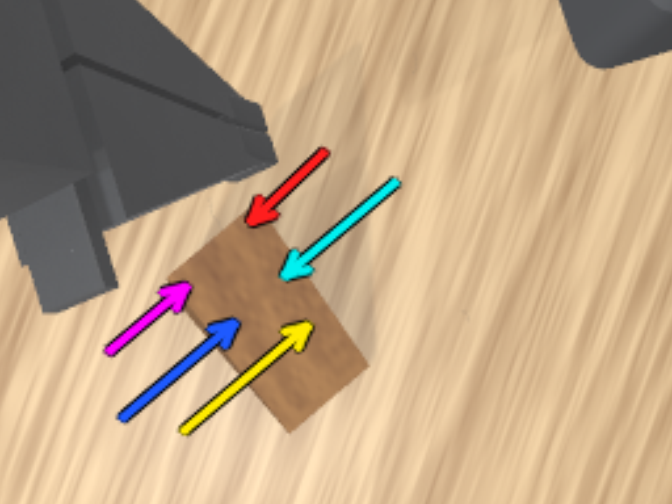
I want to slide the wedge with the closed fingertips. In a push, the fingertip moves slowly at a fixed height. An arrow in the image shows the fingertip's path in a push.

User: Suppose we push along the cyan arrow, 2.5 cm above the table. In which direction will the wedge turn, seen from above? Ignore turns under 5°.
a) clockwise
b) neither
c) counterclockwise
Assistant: b
